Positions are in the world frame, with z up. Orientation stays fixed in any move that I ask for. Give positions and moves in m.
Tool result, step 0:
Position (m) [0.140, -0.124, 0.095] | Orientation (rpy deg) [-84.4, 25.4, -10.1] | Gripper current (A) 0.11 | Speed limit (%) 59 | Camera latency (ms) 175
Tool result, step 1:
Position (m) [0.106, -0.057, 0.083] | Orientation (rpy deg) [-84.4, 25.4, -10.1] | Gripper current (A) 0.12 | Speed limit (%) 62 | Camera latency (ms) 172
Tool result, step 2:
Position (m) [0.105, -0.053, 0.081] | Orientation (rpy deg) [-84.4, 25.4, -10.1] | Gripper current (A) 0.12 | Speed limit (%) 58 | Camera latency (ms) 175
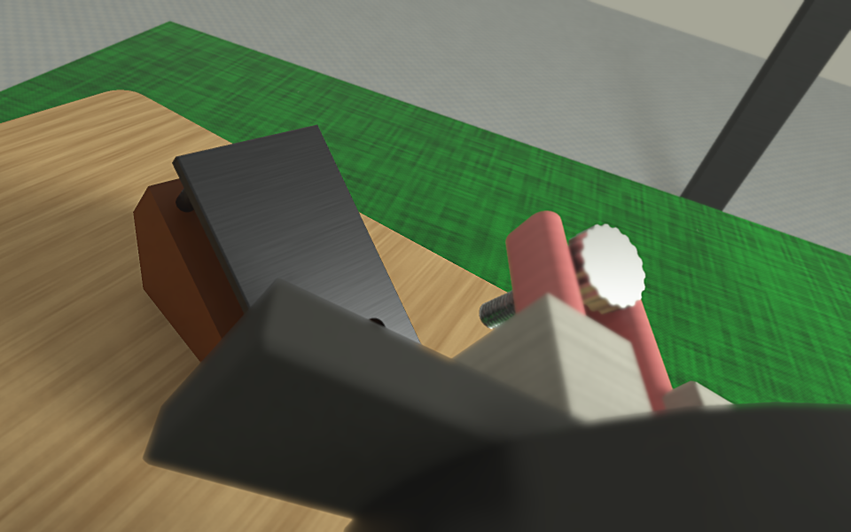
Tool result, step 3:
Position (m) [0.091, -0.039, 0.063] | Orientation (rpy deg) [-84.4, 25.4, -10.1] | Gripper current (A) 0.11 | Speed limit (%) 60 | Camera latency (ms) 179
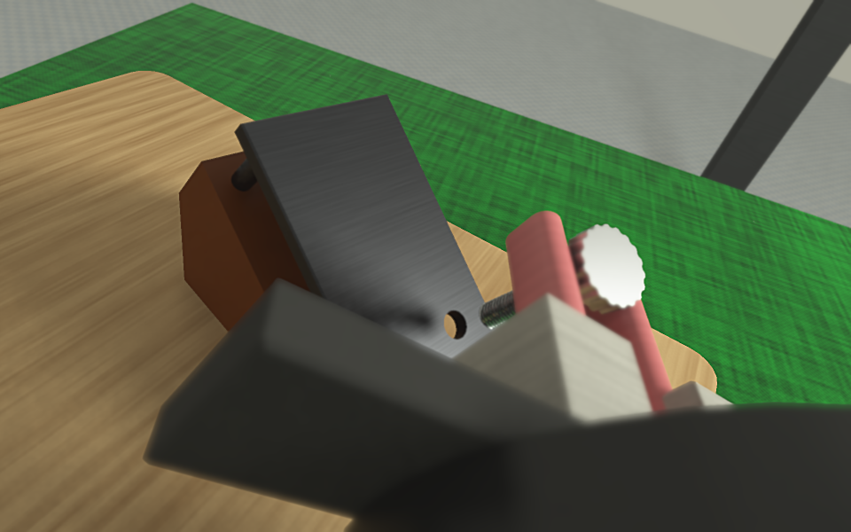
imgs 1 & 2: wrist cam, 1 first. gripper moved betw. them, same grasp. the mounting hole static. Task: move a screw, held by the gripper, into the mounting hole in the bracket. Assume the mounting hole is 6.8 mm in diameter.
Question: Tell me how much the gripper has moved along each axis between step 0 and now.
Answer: [-0.049, 0.085, -0.032]
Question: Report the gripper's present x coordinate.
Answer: 0.091 m
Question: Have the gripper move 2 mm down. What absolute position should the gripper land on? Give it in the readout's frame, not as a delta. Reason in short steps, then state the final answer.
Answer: Now at [0.091, -0.039, 0.063]
Move by [0.000, 0.000, -0.002]
x: 0.091 + 0.000 = 0.091
y: -0.039 + 0.000 = -0.039
z: 0.063 - 0.002 = 0.061
Answer: [0.091, -0.039, 0.061]
